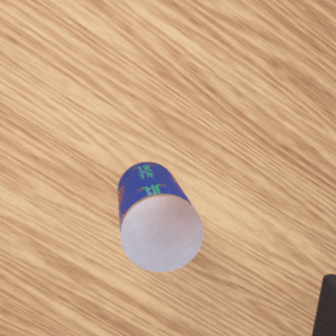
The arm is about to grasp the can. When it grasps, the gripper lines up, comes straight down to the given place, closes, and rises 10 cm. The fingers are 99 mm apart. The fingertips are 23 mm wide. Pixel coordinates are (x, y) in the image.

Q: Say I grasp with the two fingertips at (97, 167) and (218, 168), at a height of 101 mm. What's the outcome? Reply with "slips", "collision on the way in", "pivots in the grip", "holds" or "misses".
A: misses
